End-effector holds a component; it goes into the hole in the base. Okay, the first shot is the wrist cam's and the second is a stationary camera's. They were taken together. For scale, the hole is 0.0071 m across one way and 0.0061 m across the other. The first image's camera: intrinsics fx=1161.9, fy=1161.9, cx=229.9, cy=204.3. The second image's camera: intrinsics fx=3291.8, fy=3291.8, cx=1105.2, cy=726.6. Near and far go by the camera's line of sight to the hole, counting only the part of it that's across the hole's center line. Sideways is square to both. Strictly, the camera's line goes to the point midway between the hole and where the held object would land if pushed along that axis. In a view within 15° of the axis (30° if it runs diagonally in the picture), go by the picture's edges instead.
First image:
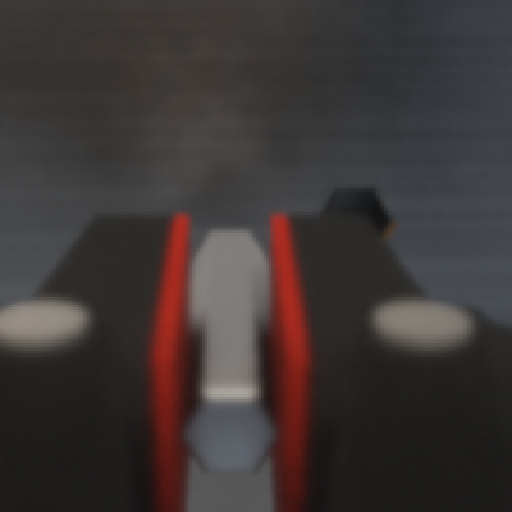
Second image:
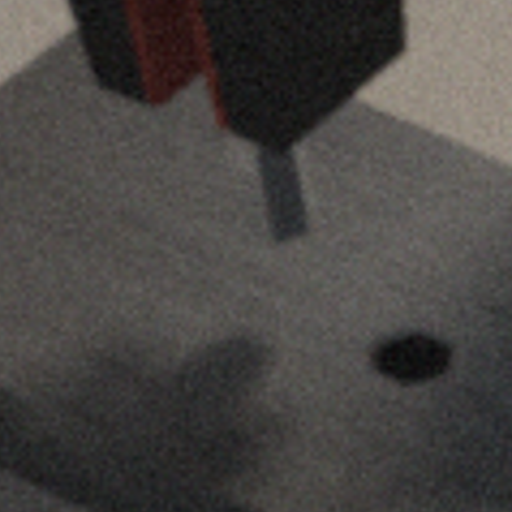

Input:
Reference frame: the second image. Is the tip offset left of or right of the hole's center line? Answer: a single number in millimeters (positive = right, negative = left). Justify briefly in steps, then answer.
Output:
Tip at (282, 224), hole at (411, 354)
Gap along the axis ≈ 8.9 mm
Pushed straight in, it lands at (293, 303)
Its miss has a component of 110.7 px left
Scale that way ≈ 11.67 px/mm
Offset = 110.7 / 11.67 = 9.5 mm
So: -9.5
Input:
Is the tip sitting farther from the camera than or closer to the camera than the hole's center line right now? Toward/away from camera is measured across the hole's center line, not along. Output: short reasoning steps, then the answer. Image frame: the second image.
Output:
The second image: tip at (282, 224), hole at (411, 354)
The first image: tip at (230, 260), hole at (356, 223)
Let g be the gap along the axis, d the offset away from the second image's camera, and s the offset to the right in the second image
s ≈ -9.5 mm
In the second image it looks 12.0 mm out along the axis: 0.74 g + 0.67 d + 0.01 s = 12.0
In the first image it looks -2.8 mm out along the axis: 0.36 g - 0.92 d - 0.17 s = -2.8
Solving: g = 8.9 mm, d = 8.3 mm
So: farther
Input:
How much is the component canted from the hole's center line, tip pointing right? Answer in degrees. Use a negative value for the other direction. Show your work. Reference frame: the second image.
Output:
Tip at (282, 224)
10 mm back along its center line: (261, 129)
If it were straight, that would be at (268, 132)
The difference has a component of 6.9 px left
At about 12.25 px/mm, that's 6.9 / 12.25 = 0.6 mm
Its rear end leans asin(0.6 / 10) = 3° that way, so its tip points right
So: +3
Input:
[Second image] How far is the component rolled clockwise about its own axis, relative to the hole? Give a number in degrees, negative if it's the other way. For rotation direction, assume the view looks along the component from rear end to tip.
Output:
-1
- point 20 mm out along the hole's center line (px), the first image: (403, 303)
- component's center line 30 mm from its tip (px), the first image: (230, 424)
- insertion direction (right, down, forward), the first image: [-0.08, -0.29, 0.95]
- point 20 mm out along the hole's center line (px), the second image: (391, 174)
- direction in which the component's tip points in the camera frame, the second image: [-0.01, 0.69, 0.72]
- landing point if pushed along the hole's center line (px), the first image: (222, 228)
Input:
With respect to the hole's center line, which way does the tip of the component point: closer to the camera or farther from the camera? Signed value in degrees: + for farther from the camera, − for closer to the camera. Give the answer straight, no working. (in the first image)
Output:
+2
